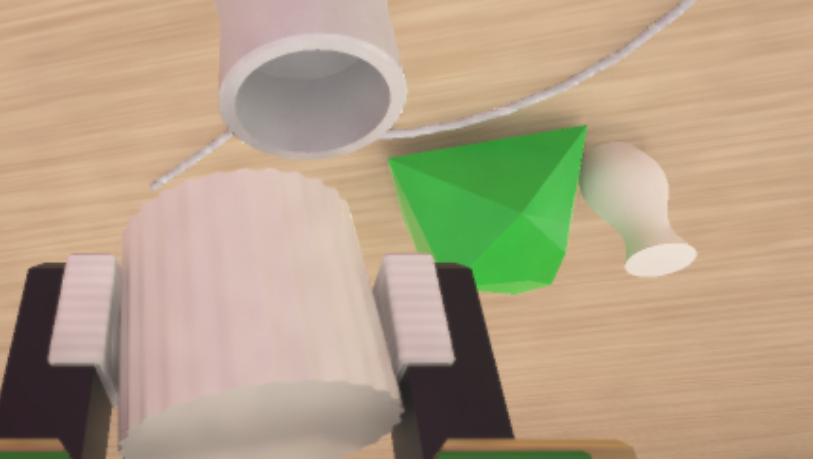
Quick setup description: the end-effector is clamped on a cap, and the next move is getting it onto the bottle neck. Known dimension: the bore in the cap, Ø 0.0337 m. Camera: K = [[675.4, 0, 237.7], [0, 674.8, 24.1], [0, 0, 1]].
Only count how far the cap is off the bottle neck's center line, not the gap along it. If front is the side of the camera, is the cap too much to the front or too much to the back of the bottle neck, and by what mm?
Too much to the back, 10.4 mm.
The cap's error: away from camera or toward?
Away from the camera.
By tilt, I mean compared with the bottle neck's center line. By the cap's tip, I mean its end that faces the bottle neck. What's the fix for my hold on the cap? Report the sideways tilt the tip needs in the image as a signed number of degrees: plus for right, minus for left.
6.5°
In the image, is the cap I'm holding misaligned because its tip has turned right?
No
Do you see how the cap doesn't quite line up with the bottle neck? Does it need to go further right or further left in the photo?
It needs to go further right.
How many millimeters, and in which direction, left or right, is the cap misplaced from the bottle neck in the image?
13.7 mm, left
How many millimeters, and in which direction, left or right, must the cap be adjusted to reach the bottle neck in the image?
13.7 mm, right
